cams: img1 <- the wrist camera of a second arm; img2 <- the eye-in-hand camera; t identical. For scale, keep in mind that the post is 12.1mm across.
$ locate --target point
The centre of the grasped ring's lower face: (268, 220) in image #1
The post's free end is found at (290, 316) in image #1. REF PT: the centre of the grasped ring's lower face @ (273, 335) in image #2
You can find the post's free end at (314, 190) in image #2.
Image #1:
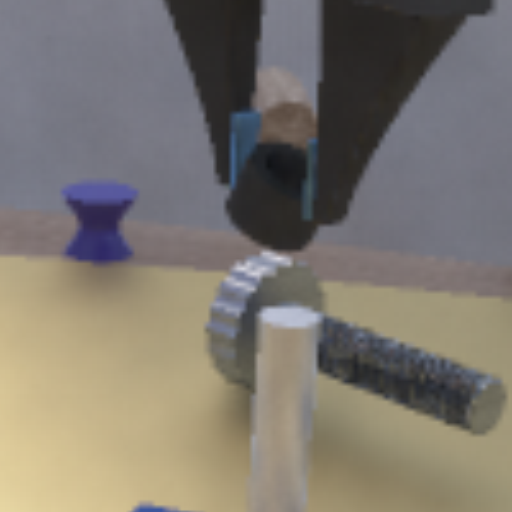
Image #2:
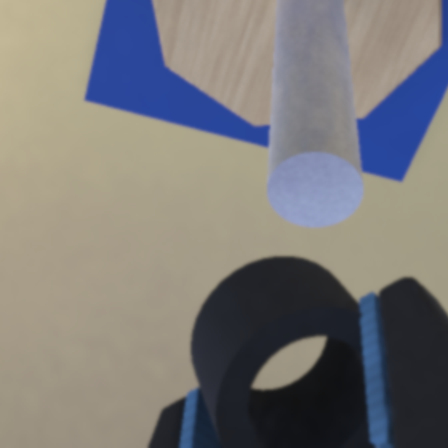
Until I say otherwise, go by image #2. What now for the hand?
Tilt the grasped ring's rear end 17.9 degrees left and 21.8 degrees away from the camera, pivoting on its leading end. Shift the grasped ring 4.7 mm right and 5.4 mm towards the camera. Then slide it straight on.

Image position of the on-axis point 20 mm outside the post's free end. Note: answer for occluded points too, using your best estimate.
(318, 315)

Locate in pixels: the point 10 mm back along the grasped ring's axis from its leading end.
(302, 383)

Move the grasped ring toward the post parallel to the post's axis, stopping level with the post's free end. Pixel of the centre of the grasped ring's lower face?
(277, 222)

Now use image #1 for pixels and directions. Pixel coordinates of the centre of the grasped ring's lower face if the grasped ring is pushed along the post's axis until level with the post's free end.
(263, 307)

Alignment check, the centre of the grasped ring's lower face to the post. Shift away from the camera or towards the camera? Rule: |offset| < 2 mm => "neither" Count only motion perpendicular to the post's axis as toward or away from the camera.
Towards

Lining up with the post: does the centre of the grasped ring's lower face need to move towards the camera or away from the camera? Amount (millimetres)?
4.6 mm towards
